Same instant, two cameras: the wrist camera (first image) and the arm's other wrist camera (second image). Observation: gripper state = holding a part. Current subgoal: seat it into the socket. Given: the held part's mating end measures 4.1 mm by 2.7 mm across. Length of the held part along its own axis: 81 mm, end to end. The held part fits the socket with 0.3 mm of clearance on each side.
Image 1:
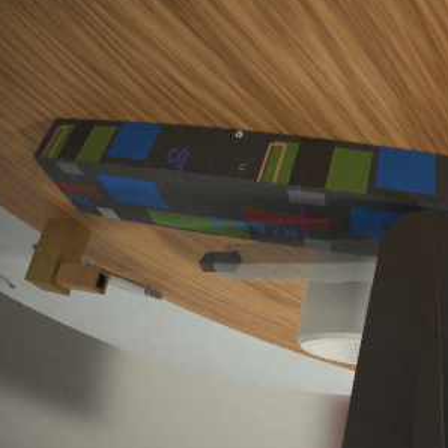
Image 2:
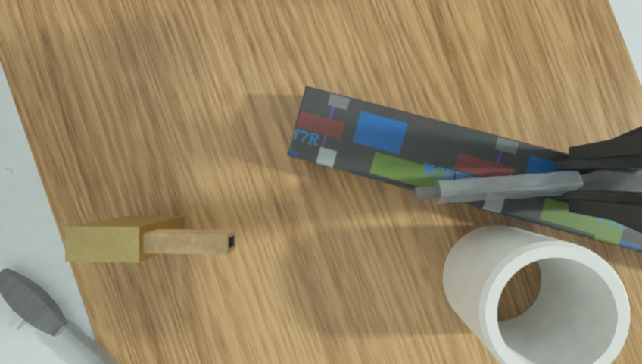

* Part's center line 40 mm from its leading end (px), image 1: (364, 260)

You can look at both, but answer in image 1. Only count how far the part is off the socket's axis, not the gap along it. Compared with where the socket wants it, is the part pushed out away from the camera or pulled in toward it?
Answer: Pulled in

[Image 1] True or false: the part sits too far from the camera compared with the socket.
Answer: False
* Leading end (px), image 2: (414, 194)
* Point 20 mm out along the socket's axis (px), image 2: (294, 242)

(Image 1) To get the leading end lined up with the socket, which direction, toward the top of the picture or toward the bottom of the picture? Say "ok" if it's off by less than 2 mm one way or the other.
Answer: Down

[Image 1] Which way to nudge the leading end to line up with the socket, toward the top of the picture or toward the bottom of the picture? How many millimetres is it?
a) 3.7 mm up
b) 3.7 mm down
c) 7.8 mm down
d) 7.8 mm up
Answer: c

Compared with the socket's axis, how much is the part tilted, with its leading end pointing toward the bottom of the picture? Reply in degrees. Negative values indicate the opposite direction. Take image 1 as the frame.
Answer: +1.6

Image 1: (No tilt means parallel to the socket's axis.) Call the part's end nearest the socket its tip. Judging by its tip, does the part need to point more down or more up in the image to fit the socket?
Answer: up
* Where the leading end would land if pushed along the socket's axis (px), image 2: (234, 193)

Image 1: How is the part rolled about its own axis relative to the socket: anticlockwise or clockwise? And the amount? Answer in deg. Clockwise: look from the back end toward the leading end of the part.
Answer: Hard to tell from this view: somewhere between 35.0° clockwise and 6.0° clockwise. I'd look again from closer, or from another side.
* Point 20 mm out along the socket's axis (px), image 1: (138, 285)
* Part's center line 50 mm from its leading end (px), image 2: (581, 182)
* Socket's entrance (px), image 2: (231, 241)

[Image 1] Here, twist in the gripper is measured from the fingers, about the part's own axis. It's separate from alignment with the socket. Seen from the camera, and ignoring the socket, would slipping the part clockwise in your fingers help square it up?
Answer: No

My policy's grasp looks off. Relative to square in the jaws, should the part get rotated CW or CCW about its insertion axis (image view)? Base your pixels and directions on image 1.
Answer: CCW
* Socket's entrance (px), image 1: (101, 281)
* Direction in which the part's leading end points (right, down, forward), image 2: [-1.00, 0.07, 0.05]

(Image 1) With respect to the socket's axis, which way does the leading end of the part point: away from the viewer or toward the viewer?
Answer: Away

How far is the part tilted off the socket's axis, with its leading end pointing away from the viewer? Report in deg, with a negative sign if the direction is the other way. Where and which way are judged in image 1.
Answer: +3.9
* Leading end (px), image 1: (204, 261)
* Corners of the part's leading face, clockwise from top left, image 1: (206, 251), (211, 260), (202, 271), (197, 262)
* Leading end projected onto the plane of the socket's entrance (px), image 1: (73, 253)
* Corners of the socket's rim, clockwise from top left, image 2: (228, 238), (234, 235), (234, 245), (228, 248)

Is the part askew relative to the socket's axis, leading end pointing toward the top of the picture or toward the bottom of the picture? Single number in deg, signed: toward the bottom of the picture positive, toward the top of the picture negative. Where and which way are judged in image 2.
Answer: +4.2

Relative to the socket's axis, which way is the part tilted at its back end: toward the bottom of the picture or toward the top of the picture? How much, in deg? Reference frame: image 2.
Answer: Up, 4.2°
